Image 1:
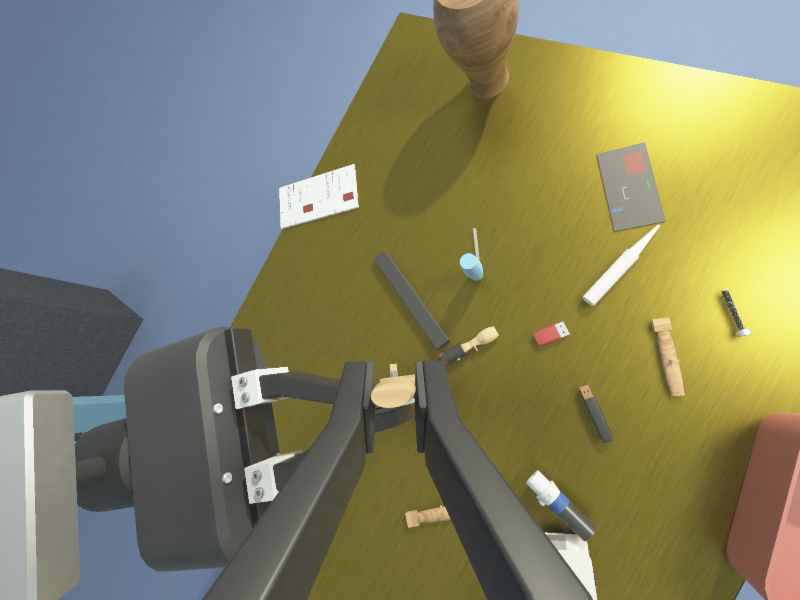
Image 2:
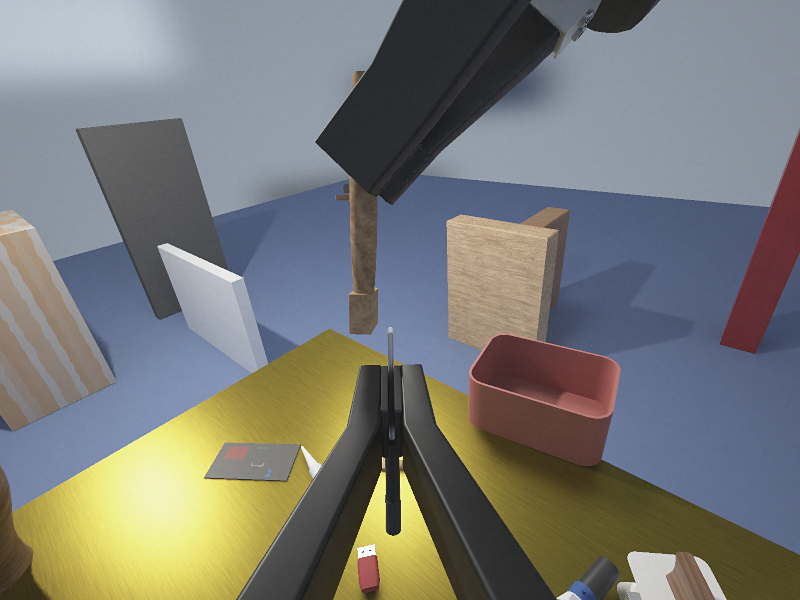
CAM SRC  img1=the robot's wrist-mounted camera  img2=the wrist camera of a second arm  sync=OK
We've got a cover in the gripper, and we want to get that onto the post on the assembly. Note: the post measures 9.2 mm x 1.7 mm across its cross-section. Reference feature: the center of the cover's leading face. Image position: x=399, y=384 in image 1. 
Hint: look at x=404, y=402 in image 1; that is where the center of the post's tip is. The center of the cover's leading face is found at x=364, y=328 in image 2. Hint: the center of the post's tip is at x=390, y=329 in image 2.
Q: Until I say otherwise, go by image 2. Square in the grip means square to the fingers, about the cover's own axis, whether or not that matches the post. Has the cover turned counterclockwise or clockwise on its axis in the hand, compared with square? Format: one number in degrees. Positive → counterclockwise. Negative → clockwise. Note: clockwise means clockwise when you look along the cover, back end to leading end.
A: 6
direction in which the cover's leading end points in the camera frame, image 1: [0.03, 0.17, 0.98]
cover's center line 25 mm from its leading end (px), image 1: x=397, y=386
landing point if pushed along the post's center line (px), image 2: x=364, y=330
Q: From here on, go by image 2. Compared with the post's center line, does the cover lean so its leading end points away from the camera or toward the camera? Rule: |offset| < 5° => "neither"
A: neither
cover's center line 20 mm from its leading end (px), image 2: x=364, y=263
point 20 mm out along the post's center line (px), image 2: x=389, y=264
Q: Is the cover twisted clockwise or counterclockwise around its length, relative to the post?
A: clockwise
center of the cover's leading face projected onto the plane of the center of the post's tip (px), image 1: x=399, y=384
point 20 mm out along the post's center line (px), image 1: x=406, y=405
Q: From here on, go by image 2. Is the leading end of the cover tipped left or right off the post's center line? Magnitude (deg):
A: left, 1°
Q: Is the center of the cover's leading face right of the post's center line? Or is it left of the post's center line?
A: left
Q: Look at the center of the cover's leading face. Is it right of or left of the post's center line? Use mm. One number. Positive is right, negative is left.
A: -8.0
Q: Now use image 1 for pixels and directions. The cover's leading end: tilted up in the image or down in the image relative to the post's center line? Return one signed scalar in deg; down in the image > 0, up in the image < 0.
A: -2
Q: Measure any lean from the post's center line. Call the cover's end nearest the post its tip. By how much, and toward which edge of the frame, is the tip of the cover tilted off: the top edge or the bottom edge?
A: 2° toward the top edge
